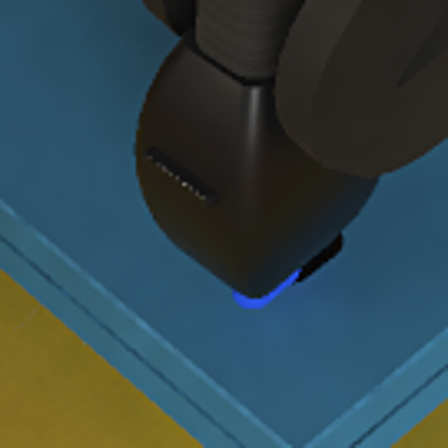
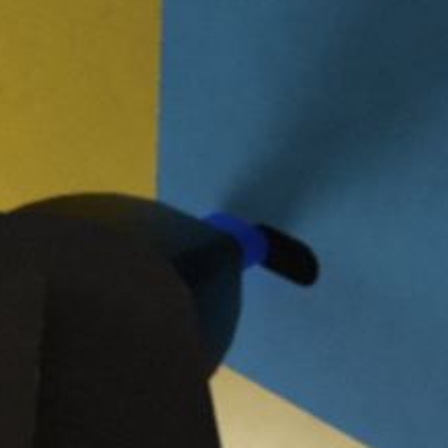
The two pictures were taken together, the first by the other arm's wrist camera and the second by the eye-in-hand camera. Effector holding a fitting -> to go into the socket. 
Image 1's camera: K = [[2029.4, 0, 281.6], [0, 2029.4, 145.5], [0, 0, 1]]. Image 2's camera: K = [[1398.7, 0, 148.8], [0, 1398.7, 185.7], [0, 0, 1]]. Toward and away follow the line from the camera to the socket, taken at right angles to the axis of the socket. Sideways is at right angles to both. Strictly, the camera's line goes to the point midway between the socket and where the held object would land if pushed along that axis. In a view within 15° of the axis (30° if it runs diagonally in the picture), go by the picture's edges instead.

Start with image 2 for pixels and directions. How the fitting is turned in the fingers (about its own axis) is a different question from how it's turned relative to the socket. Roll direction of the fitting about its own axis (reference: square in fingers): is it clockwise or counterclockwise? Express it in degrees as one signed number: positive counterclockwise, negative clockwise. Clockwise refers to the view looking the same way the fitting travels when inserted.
+8
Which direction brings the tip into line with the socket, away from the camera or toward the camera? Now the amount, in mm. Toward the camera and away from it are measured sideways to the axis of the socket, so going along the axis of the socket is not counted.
toward, 3.7 mm
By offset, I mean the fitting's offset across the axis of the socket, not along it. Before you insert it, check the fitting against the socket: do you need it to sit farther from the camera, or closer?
Closer
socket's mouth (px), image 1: [304, 252]
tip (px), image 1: [266, 282]
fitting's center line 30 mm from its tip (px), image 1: [265, 39]
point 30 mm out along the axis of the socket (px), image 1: [309, 8]
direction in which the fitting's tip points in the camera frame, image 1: [0.00, 0.67, 0.74]
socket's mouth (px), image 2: [282, 254]
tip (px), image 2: [238, 236]
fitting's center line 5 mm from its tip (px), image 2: [199, 255]
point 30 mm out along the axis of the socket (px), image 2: [14, 398]
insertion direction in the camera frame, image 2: [0.70, -0.31, 0.64]
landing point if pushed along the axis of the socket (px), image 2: [239, 235]
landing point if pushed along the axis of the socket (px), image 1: [266, 284]
